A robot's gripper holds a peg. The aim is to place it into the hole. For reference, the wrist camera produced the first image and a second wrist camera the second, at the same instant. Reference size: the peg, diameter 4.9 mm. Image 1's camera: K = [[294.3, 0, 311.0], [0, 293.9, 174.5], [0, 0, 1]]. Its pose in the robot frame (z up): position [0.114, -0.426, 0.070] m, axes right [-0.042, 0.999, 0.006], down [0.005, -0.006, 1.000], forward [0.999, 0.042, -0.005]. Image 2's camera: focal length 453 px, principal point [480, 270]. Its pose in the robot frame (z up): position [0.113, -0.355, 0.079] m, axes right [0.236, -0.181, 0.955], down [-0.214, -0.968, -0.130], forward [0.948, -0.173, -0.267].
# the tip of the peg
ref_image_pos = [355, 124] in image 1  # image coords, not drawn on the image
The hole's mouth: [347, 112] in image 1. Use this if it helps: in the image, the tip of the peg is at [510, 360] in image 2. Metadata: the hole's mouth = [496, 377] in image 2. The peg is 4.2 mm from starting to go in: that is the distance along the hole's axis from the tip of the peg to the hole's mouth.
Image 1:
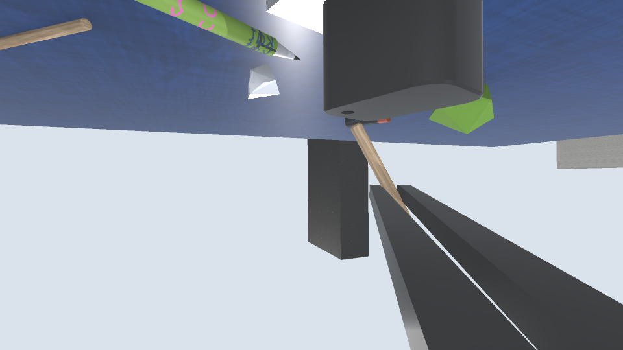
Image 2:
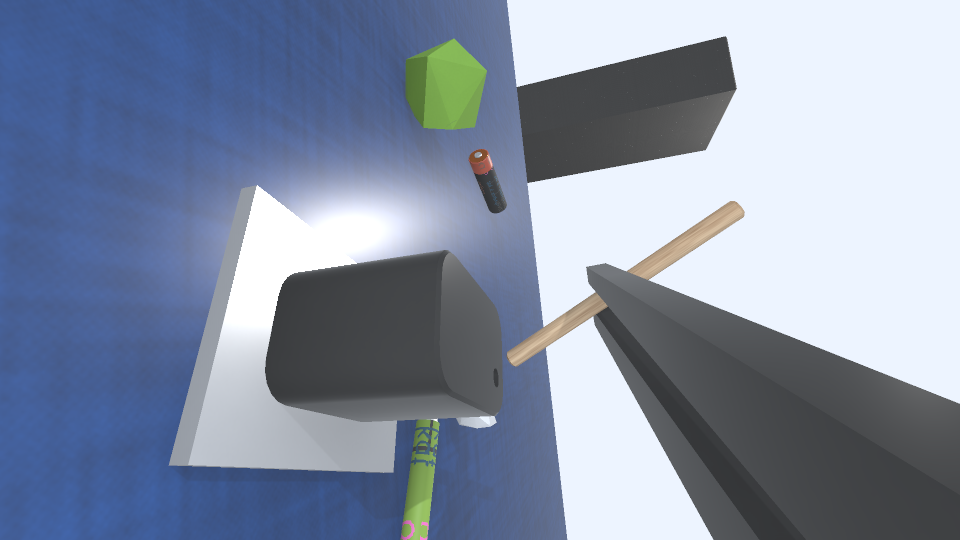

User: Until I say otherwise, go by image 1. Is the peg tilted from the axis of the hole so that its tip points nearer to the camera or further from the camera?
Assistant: Nearer
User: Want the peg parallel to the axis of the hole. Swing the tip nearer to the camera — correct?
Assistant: No
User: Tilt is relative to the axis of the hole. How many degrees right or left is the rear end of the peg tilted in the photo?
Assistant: 28° right.
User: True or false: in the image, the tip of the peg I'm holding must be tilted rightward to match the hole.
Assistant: True
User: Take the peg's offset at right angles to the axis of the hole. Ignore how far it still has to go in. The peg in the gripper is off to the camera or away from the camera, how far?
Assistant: Away from the camera, 3.9 mm.
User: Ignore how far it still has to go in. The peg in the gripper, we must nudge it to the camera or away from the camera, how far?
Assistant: To the camera, 3.9 mm.
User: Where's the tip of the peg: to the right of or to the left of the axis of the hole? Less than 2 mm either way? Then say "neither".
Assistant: Right
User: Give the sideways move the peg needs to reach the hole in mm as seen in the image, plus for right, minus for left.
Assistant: -2.9 mm
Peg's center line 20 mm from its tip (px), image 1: [378, 168]
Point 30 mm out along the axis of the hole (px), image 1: [348, 189]
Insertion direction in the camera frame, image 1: [-0.01, -1.00, 0.01]
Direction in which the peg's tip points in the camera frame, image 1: [-0.48, -0.88, -0.04]
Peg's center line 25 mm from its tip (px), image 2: [583, 311]
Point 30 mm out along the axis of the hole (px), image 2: [605, 370]
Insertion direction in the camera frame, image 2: [-0.95, 0.13, 0.27]
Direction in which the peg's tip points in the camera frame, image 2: [-0.76, 0.58, 0.30]
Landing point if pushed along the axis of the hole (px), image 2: [496, 361]
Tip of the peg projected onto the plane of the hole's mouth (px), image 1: [355, 114]
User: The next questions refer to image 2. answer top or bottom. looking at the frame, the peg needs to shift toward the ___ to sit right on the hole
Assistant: bottom
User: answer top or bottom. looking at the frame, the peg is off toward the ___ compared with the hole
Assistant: top
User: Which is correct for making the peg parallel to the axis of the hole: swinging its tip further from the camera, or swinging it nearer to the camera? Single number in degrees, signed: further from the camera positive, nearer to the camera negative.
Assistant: -11
